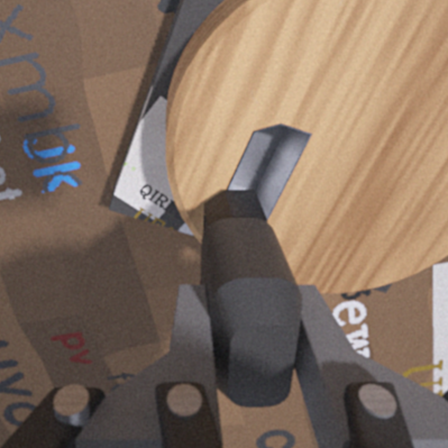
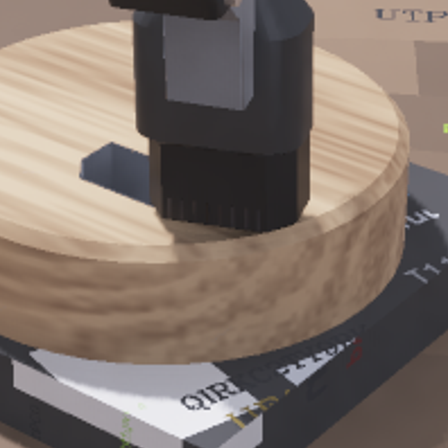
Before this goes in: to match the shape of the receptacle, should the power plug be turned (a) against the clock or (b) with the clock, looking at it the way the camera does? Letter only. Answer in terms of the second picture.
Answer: b
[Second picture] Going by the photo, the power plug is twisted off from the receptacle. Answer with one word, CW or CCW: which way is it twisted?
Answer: CCW
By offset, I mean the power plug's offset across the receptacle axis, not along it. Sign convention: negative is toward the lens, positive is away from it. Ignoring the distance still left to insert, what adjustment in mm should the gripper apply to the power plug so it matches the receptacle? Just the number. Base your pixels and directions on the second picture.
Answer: 12.3
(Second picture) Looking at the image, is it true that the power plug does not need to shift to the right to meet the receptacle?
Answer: Yes
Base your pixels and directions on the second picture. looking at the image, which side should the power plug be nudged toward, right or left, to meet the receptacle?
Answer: left
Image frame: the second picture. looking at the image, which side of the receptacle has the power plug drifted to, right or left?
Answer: right
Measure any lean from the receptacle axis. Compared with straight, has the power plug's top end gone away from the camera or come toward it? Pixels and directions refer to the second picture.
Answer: Away
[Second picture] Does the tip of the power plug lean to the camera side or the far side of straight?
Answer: It leans to the camera side, by 2°.
